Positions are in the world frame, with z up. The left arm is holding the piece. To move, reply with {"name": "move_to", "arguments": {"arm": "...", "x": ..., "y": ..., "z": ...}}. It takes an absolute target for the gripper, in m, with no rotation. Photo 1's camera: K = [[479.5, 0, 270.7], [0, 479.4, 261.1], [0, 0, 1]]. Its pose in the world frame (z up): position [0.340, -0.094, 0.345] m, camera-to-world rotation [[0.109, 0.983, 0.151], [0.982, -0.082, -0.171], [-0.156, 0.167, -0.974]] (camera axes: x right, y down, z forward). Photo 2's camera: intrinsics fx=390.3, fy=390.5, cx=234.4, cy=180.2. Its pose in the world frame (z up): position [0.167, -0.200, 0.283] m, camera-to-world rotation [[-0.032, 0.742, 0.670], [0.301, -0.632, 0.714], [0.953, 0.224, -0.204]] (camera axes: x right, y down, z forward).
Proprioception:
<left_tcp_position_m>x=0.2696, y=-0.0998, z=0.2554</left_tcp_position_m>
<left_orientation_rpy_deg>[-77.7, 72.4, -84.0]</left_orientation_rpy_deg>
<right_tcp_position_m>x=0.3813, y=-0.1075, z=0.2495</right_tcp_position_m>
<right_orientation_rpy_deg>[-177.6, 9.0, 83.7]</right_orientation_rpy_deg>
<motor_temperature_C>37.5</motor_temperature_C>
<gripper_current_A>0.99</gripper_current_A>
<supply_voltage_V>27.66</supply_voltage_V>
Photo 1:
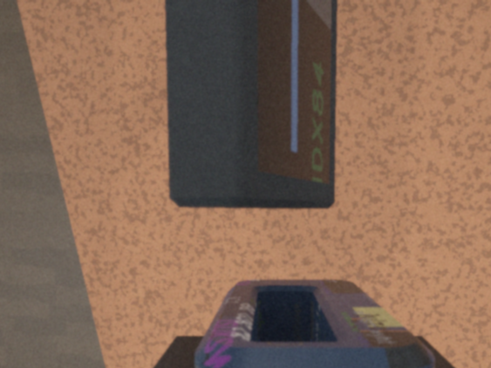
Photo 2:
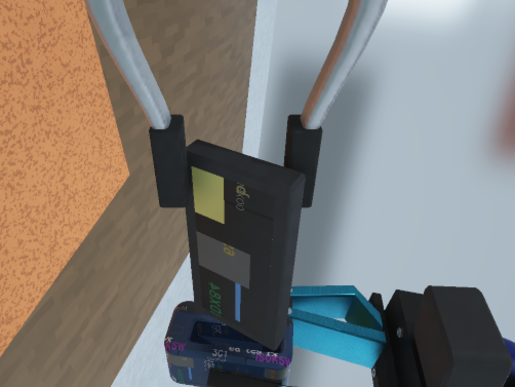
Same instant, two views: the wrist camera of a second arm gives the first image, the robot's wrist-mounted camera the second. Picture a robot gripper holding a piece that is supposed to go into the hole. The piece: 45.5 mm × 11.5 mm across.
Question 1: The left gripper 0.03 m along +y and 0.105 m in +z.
{"name": "move_to", "arguments": {"arm": "left", "x": 0.2696, "y": -0.0698, "z": 0.3604}}
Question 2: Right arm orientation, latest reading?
[-177.6, 9.0, 83.7]
